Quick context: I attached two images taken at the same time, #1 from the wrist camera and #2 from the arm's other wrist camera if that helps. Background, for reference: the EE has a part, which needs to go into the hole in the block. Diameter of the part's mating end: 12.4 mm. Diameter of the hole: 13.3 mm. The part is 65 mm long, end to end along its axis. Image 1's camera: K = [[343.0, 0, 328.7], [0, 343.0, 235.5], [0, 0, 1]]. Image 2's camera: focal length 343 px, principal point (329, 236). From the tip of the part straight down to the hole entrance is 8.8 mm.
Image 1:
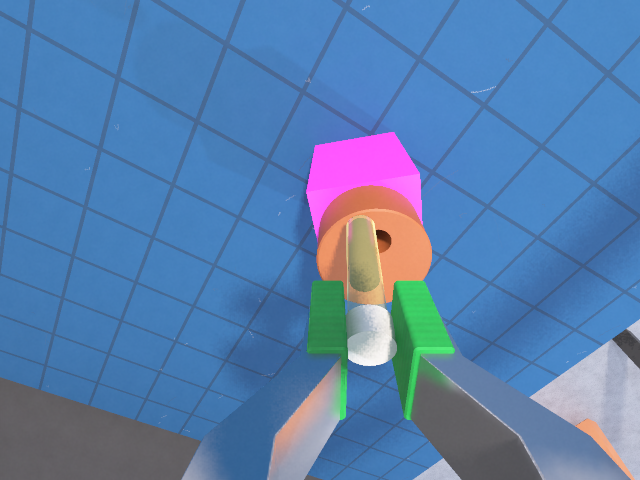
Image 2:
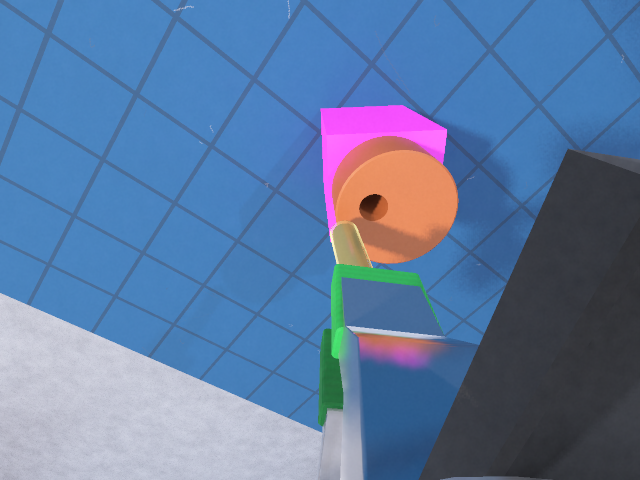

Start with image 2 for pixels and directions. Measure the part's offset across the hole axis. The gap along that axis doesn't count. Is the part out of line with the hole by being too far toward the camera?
No
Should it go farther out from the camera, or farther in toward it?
Farther in toward the camera, 3 mm.
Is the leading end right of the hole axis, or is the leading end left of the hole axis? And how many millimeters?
Left, 16 mm
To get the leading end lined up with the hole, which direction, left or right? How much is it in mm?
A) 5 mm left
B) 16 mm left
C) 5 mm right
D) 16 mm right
D
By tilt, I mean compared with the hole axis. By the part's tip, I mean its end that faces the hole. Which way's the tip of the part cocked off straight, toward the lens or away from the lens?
Toward
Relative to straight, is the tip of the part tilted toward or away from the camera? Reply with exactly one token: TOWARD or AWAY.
TOWARD
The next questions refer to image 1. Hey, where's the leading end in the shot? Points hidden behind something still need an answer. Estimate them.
(360, 226)
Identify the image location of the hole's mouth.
(377, 241)
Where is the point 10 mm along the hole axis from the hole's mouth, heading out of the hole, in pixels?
(380, 253)
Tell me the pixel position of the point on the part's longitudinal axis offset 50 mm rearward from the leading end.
(367, 310)
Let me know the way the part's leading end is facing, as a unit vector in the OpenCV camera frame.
[0.03, -0.55, 0.83]
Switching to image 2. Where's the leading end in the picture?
(343, 232)
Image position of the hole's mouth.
(373, 207)
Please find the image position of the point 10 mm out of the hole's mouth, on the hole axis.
(377, 217)
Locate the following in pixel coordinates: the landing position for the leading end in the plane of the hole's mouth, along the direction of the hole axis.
(341, 223)
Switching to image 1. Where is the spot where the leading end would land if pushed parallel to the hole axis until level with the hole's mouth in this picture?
(359, 217)
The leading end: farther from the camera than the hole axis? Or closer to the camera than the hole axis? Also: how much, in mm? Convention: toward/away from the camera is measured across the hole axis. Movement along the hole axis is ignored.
Closer, 15 mm
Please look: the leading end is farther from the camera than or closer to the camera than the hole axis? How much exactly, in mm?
Closer, 15 mm
